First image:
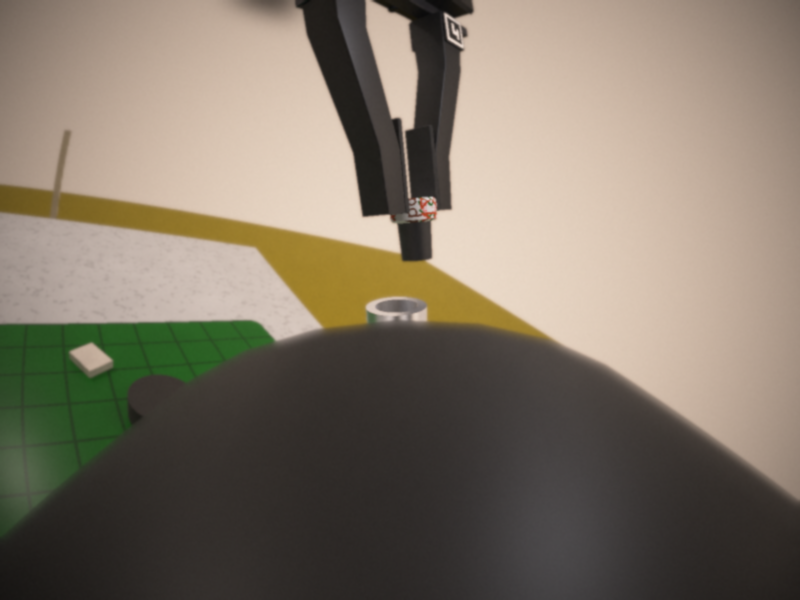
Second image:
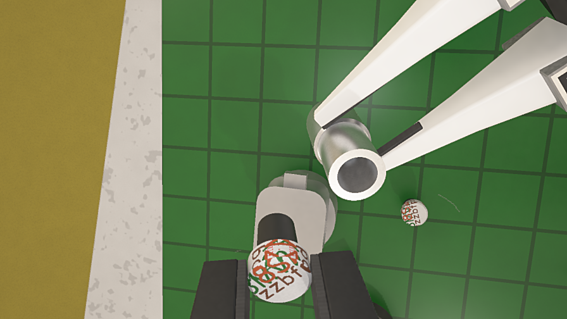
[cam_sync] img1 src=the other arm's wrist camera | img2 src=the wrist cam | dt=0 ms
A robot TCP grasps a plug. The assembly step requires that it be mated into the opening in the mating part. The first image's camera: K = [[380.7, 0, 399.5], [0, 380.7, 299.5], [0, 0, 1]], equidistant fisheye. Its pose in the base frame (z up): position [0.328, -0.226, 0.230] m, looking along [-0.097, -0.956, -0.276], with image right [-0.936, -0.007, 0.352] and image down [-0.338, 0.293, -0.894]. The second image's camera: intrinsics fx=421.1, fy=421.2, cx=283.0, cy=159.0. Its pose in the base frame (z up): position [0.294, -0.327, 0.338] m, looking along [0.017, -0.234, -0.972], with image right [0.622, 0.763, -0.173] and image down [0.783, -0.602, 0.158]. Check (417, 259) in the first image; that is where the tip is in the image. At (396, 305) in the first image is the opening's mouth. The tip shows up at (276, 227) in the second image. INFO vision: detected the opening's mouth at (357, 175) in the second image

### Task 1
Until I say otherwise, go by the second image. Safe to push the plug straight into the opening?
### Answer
Not yet. Swing the plug's back end 2° right and 5° toward the camera, pivoting on its tip. Move the plug 31 mm right and 6 mm toward the camera. Then slide it straight in.
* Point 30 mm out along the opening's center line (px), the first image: (393, 213)
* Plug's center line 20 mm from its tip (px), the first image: (413, 209)
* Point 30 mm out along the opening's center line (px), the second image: (382, 226)
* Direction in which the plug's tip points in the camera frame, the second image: [-0.06, -0.52, 0.85]
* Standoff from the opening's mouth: 9 mm
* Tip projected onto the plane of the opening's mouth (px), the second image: (274, 212)
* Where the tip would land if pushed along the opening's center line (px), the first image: (417, 281)
